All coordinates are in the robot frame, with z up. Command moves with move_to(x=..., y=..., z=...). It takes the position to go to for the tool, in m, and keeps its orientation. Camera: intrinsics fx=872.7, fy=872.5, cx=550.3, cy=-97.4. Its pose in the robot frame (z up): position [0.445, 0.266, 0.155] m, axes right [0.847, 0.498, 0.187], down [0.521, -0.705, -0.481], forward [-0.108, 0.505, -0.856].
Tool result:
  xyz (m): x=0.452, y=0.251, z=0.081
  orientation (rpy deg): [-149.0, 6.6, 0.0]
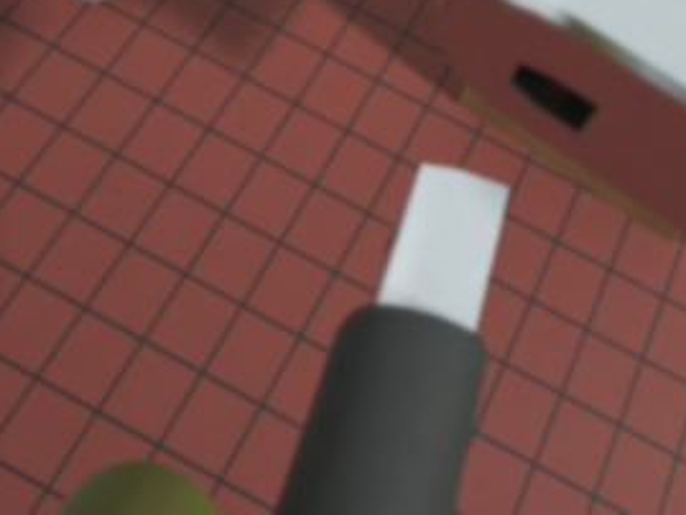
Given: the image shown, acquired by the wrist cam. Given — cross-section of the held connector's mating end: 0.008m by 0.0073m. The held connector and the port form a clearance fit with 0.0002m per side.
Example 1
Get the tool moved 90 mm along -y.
move_to(x=0.452, y=0.161, z=0.081)

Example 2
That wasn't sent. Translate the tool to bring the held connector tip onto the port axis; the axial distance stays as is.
move_to(x=0.455, y=0.251, z=0.084)

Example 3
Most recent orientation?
[-149.0, 6.6, 0.0]
